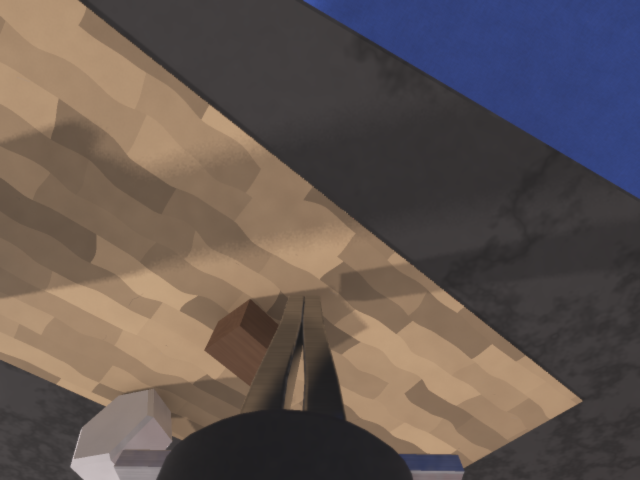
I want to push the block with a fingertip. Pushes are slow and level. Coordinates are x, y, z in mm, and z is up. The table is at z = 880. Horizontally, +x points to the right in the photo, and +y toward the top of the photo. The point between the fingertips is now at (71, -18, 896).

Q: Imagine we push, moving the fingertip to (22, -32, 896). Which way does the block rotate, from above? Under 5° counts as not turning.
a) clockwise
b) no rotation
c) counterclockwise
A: c
